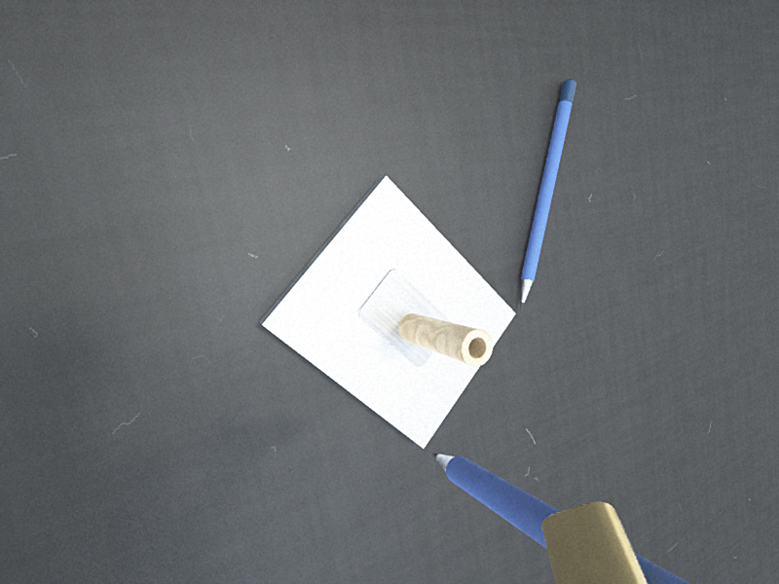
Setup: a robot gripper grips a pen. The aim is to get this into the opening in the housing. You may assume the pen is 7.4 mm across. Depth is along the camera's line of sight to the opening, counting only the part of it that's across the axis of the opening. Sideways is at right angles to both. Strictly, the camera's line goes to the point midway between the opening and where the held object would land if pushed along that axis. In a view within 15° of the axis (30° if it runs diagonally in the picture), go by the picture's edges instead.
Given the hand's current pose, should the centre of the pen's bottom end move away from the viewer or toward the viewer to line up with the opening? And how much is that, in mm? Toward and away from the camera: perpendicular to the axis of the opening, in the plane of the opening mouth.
14.4 mm away
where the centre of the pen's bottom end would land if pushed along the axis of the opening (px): (404,431)
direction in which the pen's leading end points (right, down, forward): [-0.30, 0.09, 0.95]

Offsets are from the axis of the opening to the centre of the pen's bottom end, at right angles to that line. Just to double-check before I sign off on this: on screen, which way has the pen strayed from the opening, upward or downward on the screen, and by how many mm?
Downward, 39.8 mm

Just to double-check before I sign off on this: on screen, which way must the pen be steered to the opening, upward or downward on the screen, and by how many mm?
Upward, 39.8 mm
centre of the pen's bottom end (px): (434,454)

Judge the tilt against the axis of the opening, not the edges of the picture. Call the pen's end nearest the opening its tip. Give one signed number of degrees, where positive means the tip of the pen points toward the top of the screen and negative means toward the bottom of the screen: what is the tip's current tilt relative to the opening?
-5

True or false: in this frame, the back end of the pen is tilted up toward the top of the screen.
True
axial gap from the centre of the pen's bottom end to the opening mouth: 20.8 mm

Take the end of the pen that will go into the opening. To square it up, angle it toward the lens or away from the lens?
Toward the lens

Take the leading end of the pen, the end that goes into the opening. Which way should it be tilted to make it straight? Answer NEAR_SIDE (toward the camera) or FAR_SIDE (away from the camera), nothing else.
NEAR_SIDE
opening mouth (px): (478,347)
